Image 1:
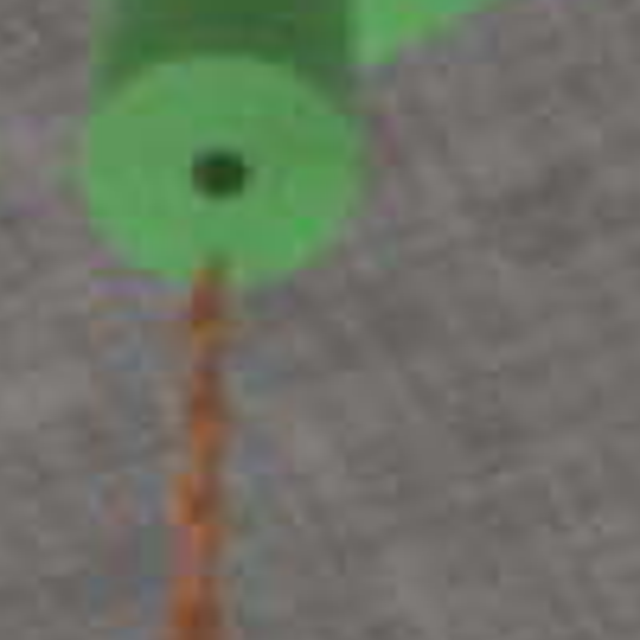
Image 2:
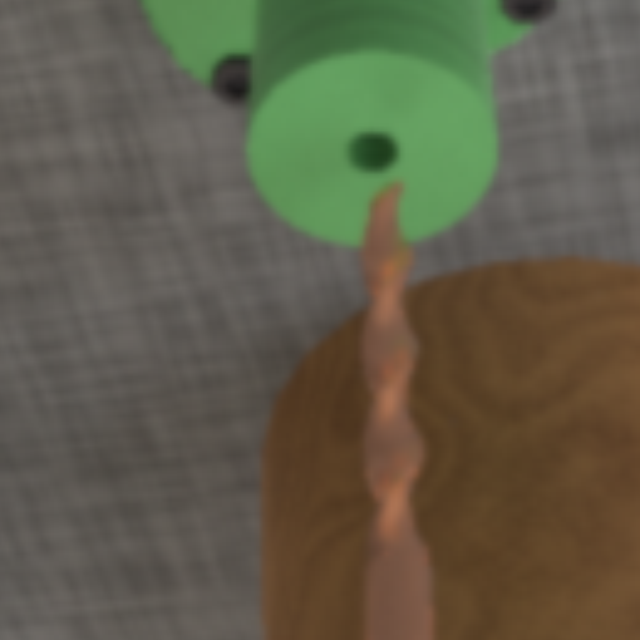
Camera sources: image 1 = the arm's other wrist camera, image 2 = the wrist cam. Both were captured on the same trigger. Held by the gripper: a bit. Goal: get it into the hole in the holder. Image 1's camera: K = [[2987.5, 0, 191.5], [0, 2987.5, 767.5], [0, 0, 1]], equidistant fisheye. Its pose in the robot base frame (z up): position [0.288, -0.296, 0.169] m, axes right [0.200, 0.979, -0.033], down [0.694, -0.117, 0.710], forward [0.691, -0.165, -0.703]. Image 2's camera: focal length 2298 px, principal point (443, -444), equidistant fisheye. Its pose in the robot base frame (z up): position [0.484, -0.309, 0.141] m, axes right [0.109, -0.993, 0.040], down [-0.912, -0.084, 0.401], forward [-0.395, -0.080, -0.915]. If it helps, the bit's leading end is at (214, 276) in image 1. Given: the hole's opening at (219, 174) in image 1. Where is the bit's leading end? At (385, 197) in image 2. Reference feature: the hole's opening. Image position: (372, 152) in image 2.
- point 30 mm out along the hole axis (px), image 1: (205, 489)
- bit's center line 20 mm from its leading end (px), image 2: (392, 414)
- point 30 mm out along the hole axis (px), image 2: (380, 470)
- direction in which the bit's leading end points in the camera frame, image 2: [-0.04, -0.40, 0.92]
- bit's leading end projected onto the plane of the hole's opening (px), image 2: (383, 127)
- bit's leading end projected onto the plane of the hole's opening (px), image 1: (218, 205)
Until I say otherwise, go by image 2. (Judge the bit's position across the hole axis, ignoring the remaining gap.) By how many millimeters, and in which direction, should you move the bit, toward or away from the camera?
2.1 mm away from the camera
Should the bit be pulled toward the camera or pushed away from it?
pushed
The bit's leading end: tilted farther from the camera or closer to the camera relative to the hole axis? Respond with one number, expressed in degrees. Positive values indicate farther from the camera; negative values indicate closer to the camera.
0
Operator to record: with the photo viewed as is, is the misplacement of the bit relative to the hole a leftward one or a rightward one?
Rightward
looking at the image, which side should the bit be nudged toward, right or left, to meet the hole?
left
